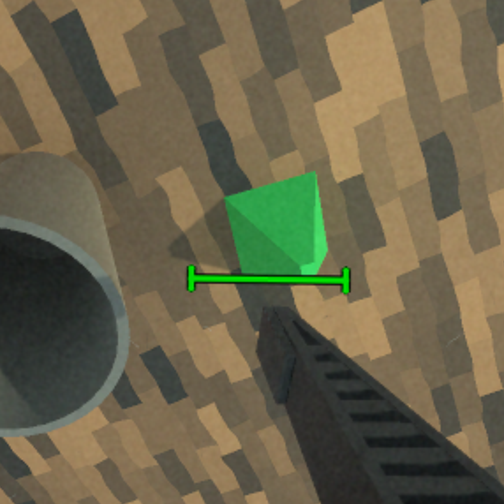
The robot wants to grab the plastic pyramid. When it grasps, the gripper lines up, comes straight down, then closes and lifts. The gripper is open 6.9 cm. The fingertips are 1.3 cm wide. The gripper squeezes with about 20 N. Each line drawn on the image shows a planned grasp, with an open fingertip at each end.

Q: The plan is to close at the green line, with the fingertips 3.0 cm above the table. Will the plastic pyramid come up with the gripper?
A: No.
